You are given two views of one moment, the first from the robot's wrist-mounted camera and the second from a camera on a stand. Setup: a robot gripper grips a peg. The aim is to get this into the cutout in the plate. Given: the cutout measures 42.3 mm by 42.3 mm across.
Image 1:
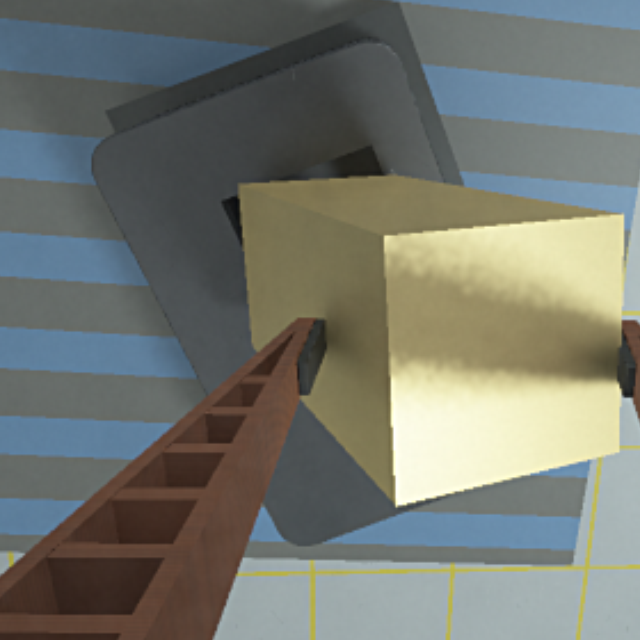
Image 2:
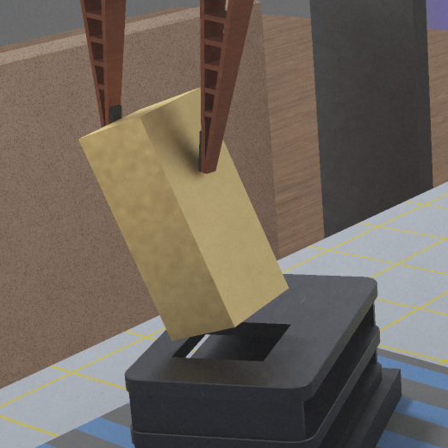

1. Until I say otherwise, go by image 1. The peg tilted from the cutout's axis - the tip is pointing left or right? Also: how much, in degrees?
18° left
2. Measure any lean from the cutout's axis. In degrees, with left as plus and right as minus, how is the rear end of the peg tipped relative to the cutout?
-18°
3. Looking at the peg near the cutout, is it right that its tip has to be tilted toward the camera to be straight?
Yes
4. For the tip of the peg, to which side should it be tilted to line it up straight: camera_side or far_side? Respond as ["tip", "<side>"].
["tip", "camera_side"]
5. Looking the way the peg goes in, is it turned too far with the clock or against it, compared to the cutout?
With it
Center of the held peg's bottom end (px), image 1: [325, 258]
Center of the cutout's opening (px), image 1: [327, 246]
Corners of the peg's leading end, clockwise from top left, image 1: [238, 184], [395, 174], [401, 324], [252, 345]
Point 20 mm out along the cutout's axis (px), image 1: [323, 266]
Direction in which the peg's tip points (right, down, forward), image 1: [-0.45, -0.20, 0.87]
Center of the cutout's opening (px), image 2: [232, 340]
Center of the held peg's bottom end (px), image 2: [230, 314]
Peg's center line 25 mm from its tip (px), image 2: [208, 264]
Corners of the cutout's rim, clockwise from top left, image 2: [204, 320], [291, 324], [263, 361], [171, 357]
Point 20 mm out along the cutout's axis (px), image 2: [229, 299]
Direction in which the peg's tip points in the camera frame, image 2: [0.38, 0.91, 0.18]
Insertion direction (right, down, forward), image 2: [0.04, 0.96, 0.29]
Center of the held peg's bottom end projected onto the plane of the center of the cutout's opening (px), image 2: [232, 340]
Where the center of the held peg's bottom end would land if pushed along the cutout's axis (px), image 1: [327, 246]
